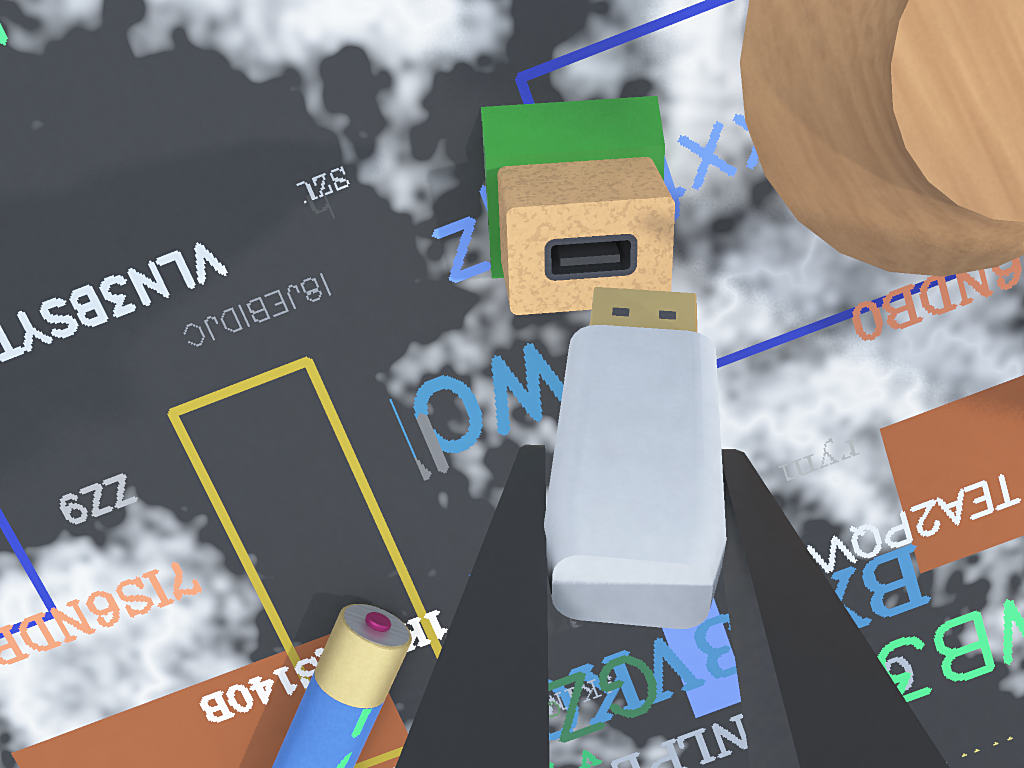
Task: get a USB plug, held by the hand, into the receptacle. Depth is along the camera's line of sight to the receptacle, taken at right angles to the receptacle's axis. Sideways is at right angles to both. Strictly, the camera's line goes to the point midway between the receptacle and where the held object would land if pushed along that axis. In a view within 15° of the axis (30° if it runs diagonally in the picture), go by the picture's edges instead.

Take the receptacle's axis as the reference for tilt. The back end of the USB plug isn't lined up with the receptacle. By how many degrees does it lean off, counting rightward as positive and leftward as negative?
-12°

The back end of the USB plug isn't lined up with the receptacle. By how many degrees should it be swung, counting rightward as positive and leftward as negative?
+12°

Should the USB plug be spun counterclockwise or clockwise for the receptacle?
Counterclockwise

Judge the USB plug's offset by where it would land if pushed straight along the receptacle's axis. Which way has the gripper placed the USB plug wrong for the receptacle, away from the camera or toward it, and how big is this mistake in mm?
Toward the camera, 14.9 mm.

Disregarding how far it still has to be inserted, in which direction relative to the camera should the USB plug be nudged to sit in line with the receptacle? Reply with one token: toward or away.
away

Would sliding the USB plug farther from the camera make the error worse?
No
